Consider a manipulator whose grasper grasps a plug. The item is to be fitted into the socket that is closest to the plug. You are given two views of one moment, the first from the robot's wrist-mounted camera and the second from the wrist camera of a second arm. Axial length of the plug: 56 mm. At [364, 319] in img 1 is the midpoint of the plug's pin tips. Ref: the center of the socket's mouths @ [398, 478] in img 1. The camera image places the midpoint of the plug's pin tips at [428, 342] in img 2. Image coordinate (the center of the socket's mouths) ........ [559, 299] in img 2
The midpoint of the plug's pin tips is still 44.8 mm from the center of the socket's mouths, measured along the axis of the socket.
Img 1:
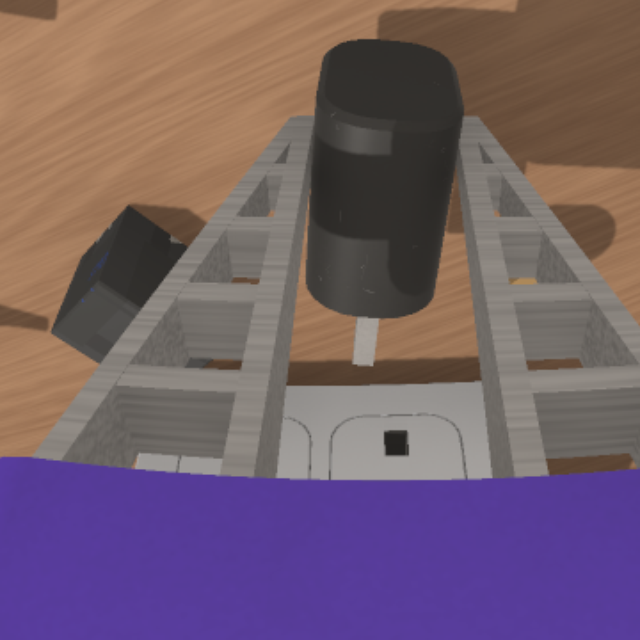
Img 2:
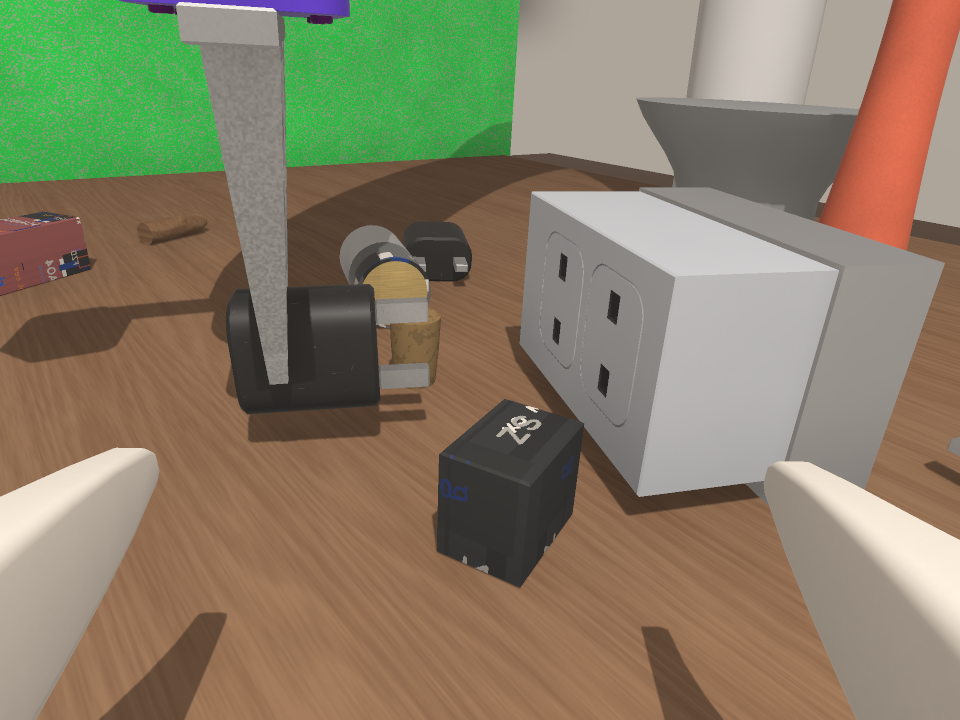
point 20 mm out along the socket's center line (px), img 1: [399, 427]
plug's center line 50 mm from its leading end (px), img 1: [387, 104]
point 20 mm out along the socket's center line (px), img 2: [501, 302]
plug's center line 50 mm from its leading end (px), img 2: [259, 351]
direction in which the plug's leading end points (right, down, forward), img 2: [0.99, -0.06, 0.15]
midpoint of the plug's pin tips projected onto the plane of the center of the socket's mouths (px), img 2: [564, 334]
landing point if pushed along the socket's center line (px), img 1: [367, 448]
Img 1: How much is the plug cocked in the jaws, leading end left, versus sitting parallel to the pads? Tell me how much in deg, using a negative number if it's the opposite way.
5.5
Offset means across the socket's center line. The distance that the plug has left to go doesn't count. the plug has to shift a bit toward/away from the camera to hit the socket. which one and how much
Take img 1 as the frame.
toward, 9.2 mm
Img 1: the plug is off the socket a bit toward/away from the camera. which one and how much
away, 9.2 mm
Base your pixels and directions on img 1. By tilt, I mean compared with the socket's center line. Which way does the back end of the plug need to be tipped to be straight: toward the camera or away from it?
The back end needs to be tipped toward the camera.
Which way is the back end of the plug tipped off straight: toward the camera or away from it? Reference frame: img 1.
The back end is tipped away from the camera.
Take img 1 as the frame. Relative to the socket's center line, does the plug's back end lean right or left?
right
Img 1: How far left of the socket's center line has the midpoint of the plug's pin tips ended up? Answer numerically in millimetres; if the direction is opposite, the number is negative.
7.5
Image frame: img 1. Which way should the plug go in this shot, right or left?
It should go right.
